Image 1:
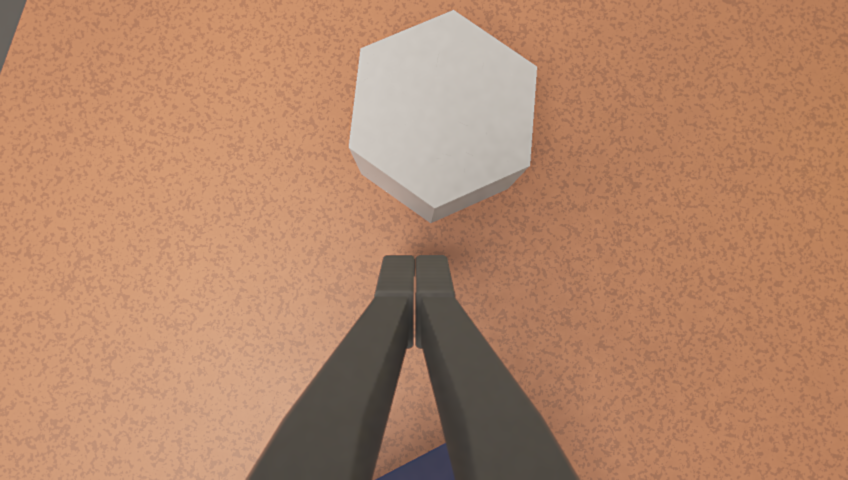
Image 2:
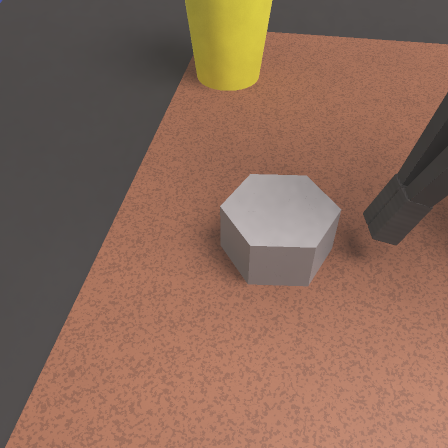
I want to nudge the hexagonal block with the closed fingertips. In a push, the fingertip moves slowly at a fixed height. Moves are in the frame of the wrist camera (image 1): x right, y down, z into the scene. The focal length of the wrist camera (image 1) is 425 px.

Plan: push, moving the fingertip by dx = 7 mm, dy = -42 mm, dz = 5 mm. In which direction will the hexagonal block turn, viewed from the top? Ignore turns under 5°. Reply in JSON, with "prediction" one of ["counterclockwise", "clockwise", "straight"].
{"prediction": "straight"}

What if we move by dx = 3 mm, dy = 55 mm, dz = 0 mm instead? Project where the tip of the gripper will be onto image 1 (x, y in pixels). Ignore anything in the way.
(423, 447)

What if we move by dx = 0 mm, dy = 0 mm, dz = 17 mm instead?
(416, 274)
